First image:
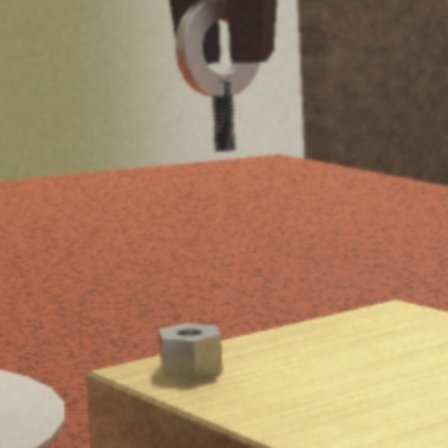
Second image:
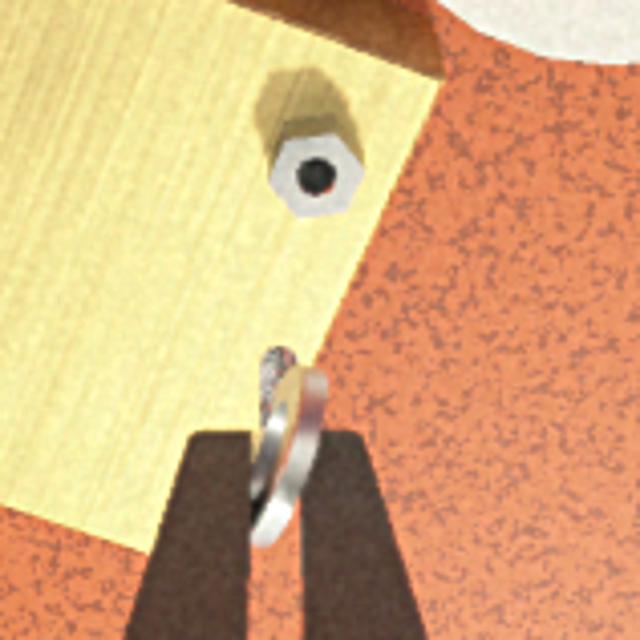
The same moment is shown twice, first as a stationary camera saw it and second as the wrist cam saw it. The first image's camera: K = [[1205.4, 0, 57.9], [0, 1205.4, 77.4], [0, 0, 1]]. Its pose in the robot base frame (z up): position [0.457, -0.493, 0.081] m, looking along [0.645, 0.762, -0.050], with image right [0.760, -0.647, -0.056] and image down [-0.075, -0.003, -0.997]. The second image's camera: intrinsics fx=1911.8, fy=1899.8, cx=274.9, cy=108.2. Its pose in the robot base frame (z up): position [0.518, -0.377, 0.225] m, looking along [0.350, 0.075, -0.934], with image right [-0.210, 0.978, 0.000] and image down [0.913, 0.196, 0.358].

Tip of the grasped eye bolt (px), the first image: (225,150)
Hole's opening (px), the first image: (189,331)
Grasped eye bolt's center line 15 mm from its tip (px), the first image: (220,61)
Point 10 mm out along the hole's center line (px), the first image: (186,272)
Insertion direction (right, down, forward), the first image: [0.06, 1.00, 0.05]
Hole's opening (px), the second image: (316,177)
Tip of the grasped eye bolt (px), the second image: (279,361)
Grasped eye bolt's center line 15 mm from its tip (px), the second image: (280,440)
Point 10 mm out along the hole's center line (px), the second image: (318,213)
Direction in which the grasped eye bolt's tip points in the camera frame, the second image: [0.00, -0.36, 0.93]
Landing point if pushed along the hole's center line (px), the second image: (279,236)
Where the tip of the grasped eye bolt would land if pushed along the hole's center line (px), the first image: (233,324)

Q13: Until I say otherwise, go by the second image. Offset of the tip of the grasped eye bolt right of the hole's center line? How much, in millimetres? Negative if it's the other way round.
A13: -4.4

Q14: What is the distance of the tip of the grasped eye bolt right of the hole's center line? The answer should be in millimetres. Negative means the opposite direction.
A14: -4.4

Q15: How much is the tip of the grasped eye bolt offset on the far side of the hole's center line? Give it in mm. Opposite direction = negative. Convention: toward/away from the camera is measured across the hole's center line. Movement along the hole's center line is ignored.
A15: +7.3

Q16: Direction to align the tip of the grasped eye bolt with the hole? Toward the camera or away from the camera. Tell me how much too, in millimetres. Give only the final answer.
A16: 7.3 mm toward

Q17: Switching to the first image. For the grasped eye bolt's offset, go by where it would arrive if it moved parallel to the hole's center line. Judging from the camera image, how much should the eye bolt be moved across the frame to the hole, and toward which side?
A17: 7.4 mm toward the left
